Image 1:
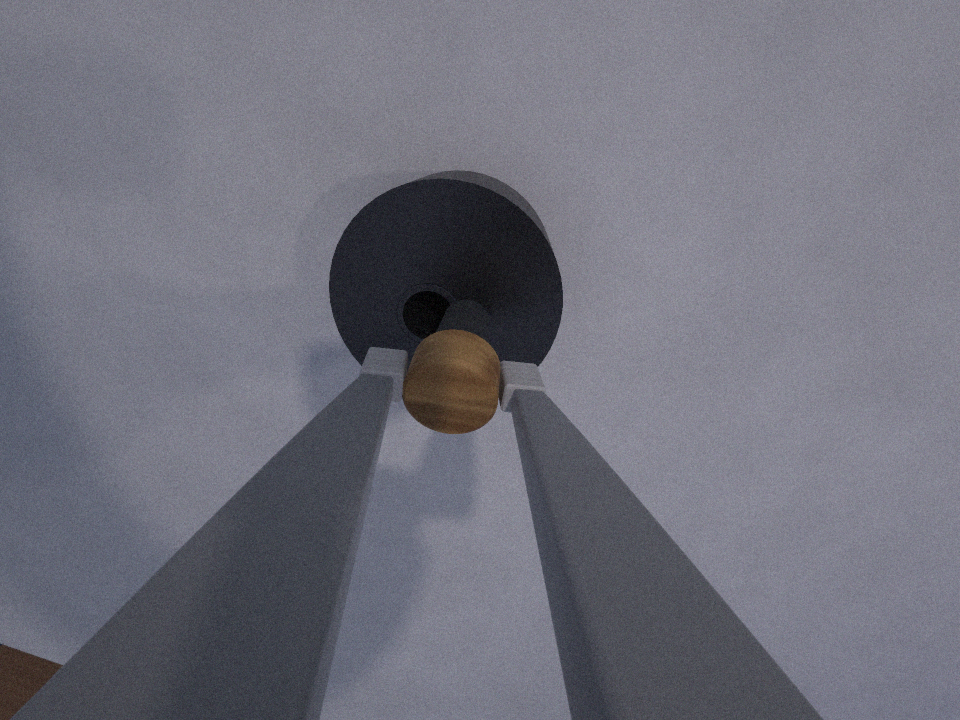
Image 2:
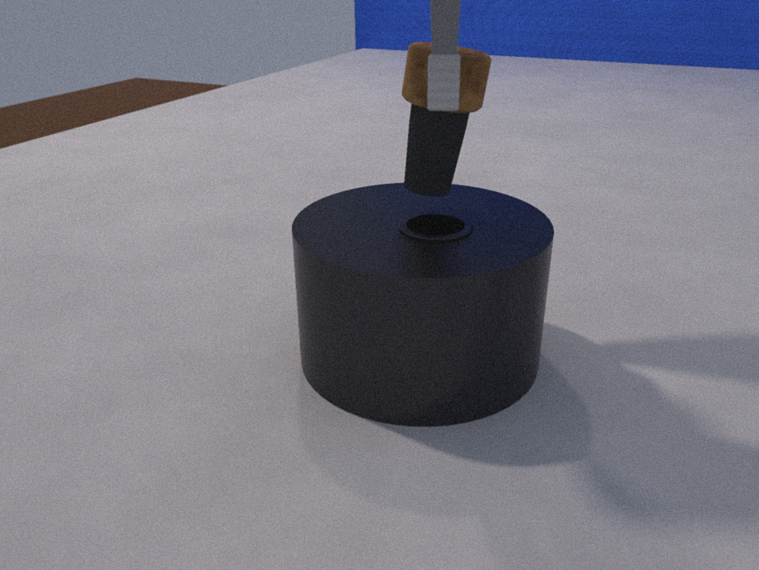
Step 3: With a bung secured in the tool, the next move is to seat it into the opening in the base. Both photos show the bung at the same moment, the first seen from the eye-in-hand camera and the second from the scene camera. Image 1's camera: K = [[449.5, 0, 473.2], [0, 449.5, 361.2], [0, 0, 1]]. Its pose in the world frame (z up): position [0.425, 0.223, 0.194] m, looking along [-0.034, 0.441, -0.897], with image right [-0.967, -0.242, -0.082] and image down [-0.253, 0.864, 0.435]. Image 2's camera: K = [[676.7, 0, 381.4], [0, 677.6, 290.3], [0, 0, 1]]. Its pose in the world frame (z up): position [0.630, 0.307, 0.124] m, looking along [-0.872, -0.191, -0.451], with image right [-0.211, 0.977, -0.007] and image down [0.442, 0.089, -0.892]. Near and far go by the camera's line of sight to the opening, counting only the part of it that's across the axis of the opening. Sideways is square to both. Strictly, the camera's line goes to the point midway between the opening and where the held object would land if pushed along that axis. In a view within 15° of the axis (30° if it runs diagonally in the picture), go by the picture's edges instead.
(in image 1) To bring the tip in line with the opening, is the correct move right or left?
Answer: Left
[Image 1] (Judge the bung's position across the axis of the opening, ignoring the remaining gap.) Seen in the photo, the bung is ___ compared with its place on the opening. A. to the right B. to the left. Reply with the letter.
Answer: A
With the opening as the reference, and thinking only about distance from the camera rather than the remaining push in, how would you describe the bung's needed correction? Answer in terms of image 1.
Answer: Further from the camera
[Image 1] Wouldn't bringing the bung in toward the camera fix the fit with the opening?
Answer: No
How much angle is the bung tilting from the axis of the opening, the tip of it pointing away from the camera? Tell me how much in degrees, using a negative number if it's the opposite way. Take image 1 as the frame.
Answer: -8
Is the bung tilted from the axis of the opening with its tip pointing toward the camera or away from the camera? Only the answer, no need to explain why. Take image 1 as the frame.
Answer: Toward
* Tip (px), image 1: (466, 319)
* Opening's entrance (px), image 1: (428, 316)
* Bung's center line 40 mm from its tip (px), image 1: (450, 395)
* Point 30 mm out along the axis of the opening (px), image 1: (410, 352)
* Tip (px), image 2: (426, 188)
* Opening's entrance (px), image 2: (435, 224)
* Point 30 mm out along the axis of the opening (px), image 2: (438, 125)
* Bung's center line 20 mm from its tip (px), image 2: (437, 125)
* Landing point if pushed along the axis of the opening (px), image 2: (426, 208)
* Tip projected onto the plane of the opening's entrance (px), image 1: (468, 312)
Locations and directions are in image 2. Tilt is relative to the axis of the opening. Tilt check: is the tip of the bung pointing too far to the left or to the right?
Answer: left
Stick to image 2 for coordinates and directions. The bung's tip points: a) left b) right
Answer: a
